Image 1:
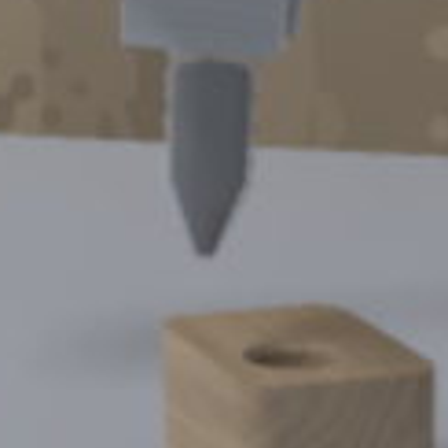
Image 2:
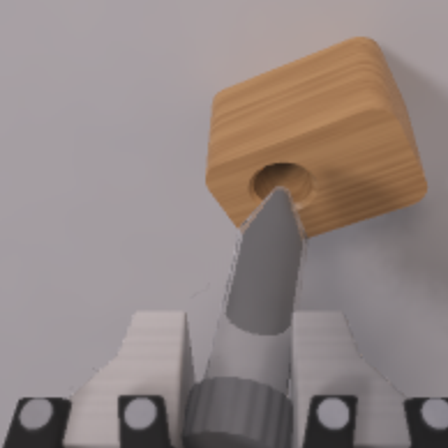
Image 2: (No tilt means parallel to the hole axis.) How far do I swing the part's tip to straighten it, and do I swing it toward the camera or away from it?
3.9°, away from the camera
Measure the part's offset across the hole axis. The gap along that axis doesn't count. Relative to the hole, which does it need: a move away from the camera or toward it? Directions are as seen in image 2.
away
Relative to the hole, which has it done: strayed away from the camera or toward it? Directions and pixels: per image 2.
toward
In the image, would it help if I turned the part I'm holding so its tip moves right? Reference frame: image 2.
No
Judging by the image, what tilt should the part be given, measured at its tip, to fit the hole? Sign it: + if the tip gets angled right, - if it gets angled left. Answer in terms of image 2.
-9.3°
